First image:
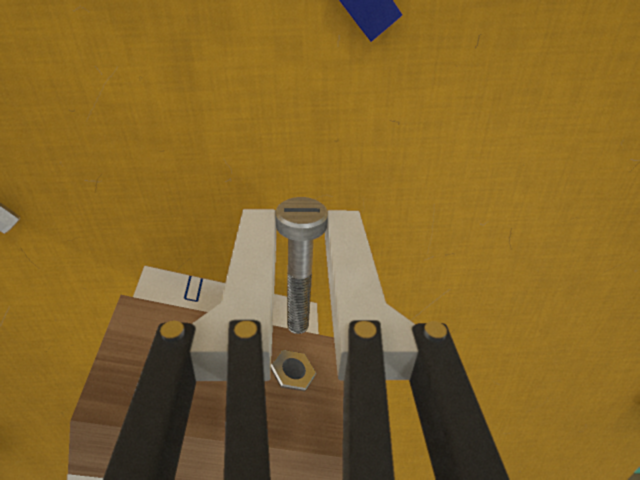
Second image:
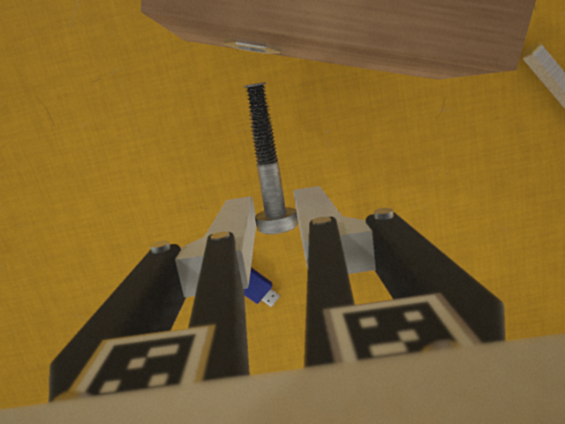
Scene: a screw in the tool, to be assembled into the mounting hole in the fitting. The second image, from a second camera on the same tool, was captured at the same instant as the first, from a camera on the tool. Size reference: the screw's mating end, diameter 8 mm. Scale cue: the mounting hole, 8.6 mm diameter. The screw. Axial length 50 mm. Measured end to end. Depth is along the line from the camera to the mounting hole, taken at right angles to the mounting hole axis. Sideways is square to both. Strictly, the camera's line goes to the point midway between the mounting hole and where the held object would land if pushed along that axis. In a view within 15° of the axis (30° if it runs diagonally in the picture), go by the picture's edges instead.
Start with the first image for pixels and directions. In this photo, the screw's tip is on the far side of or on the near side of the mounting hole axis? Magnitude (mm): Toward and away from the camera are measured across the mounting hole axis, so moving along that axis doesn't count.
far side, 9.9 mm

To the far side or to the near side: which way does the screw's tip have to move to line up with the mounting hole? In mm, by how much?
near side, 9.9 mm

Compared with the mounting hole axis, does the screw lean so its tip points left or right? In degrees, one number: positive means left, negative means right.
-16

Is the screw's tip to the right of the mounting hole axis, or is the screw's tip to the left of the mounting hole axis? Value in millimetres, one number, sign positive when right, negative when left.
-5.8
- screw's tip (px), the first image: [297, 325]
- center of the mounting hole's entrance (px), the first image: [294, 368]
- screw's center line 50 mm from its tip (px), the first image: [301, 210]
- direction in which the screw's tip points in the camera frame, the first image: [-0.04, 0.79, 0.61]
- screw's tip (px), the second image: [254, 83]
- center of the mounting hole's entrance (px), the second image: [251, 49]
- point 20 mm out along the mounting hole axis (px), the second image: [243, 118]
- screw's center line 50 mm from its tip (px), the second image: [277, 227]
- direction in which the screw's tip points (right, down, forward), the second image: [-0.15, -0.95, -0.27]
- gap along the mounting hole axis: 9.2 mm
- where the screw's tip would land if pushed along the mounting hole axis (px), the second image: [258, 54]
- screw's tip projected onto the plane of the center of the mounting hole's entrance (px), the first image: [290, 341]
